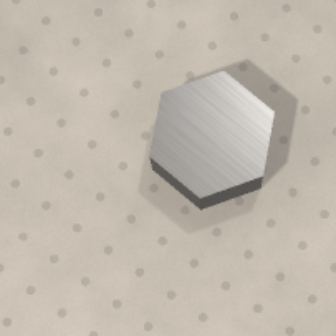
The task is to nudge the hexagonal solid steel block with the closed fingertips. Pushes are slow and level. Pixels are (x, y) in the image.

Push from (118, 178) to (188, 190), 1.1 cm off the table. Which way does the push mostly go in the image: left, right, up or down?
right

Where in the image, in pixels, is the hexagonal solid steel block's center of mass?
(212, 141)

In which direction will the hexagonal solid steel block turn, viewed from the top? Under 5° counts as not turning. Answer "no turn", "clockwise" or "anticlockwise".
anticlockwise
